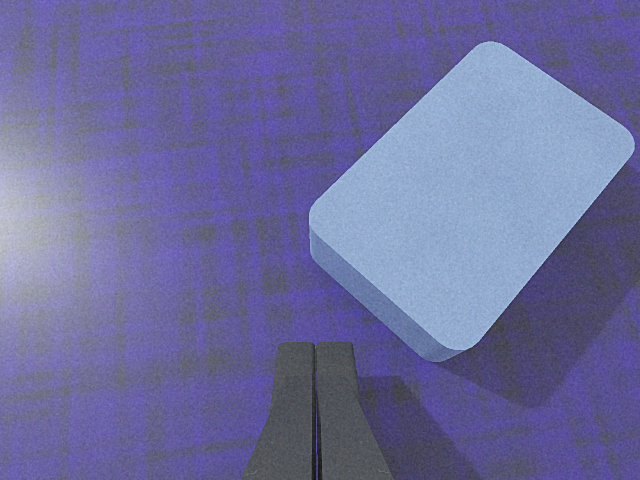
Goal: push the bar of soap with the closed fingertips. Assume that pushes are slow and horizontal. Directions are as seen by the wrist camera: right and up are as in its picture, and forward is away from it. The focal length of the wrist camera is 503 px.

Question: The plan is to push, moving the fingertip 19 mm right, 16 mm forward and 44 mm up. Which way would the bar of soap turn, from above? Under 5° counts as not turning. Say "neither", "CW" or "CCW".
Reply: CW

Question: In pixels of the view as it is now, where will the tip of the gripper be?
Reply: [381, 194]

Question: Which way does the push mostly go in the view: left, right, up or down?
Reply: up
